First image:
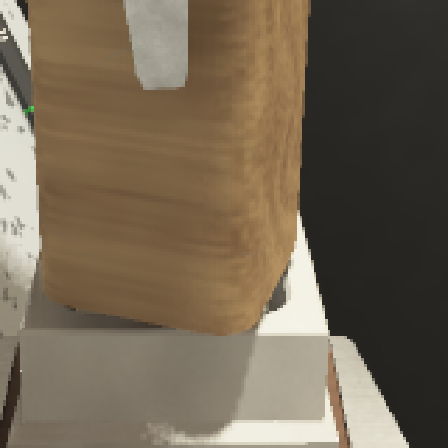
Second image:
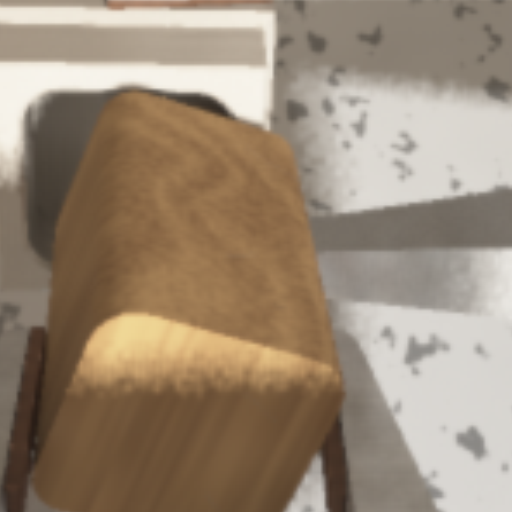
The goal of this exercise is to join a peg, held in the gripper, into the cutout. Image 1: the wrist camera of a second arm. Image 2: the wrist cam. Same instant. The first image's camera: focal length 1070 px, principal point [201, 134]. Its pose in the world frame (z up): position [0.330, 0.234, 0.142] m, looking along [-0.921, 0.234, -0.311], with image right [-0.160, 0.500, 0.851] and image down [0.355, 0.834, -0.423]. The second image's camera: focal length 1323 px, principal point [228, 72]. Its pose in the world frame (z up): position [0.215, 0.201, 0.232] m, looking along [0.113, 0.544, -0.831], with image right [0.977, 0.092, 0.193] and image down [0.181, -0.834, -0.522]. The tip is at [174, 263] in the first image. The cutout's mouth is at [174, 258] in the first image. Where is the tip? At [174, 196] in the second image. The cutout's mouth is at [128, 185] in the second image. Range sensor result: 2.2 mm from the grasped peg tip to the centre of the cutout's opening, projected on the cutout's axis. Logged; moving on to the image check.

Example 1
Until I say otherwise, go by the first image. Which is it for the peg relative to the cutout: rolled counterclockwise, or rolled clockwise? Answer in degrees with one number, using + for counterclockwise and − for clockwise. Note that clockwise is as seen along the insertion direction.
-20
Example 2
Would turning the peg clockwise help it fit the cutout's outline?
No.
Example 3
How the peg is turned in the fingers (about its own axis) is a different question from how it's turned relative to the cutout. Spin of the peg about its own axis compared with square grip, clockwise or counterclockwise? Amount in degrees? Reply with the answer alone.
20 degrees clockwise
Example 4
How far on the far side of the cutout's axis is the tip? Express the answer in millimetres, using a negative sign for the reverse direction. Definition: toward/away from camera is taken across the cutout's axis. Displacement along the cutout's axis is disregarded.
-5.4
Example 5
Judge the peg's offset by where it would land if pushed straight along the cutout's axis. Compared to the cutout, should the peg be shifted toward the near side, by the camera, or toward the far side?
Toward the far side, 5.4 mm.
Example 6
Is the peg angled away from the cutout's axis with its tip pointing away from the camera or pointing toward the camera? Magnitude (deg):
2 degrees away
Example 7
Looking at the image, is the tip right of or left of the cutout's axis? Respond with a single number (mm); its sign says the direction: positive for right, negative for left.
-0.1
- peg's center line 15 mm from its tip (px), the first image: [174, 136]
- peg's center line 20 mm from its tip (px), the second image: [179, 300]
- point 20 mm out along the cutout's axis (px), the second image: [118, 285]
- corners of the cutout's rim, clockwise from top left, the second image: [20, 92], [234, 95], [227, 271], [28, 268]
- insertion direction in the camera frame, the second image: [-0.02, -0.44, 0.90]
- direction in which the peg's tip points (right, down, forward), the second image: [-0.06, -0.44, 0.89]
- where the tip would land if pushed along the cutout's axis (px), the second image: [174, 186]
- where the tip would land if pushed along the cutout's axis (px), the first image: [174, 281]
